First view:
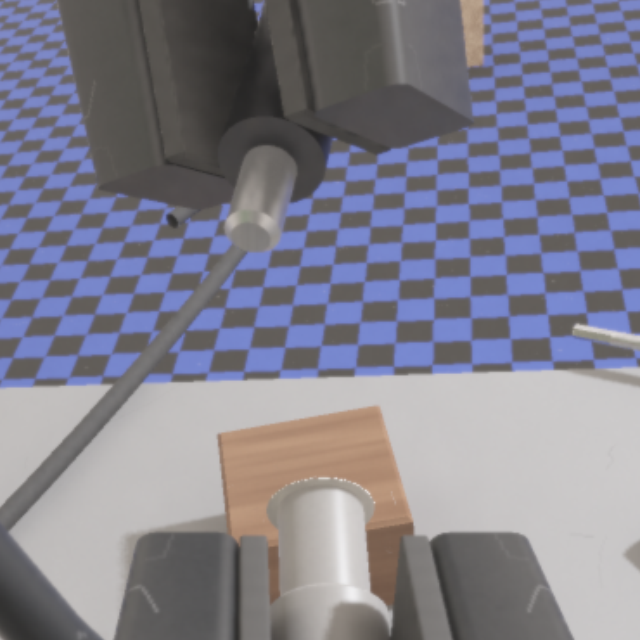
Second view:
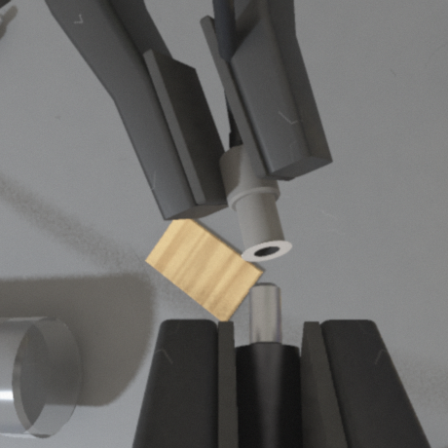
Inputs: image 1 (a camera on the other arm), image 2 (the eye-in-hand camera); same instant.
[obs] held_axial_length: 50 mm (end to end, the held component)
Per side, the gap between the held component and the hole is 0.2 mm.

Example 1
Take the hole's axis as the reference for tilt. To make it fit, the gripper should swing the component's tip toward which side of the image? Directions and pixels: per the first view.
Right
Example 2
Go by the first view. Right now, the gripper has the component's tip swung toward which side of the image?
Left
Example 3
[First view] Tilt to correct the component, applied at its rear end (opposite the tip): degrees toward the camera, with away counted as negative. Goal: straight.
-2°
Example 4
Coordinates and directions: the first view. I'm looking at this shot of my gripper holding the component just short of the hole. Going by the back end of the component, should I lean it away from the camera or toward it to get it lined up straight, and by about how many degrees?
Away from the camera, 2°
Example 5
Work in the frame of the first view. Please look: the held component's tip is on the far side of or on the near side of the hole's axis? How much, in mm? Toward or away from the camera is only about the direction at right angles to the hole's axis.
Near side, 24 mm
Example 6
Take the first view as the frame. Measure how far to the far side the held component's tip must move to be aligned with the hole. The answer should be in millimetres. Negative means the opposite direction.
24
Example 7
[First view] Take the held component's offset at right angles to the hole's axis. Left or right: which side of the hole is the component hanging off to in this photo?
left
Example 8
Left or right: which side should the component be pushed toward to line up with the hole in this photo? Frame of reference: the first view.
right
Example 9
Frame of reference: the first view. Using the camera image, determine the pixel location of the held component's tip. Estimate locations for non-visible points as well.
(250, 237)
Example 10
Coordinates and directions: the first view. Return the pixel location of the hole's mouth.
(320, 510)
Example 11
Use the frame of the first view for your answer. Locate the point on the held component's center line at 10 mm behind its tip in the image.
(269, 168)
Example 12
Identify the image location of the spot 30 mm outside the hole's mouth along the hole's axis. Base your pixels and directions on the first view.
(309, 306)
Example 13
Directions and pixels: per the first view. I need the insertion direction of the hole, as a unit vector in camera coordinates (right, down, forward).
[0.00, 0.78, -0.62]
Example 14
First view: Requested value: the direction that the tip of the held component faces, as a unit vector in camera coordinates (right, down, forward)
[-0.19, 0.80, -0.57]
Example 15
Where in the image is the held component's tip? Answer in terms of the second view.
(264, 285)
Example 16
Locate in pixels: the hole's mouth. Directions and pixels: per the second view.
(266, 251)
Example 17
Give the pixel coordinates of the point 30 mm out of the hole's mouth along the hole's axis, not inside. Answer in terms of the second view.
(299, 387)
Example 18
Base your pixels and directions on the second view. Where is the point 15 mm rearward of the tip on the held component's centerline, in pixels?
(266, 373)
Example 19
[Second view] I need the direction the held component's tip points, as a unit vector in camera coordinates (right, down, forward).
[0.00, -0.96, 0.27]
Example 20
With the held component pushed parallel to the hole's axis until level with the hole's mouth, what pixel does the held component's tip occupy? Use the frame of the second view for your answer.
(246, 208)
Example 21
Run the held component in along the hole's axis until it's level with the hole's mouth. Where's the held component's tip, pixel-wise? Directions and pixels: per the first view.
(251, 351)
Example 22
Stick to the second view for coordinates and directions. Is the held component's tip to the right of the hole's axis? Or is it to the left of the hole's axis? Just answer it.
Left
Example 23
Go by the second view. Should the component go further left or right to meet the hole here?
right
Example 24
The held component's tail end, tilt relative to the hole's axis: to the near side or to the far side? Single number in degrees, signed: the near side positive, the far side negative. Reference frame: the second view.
-1
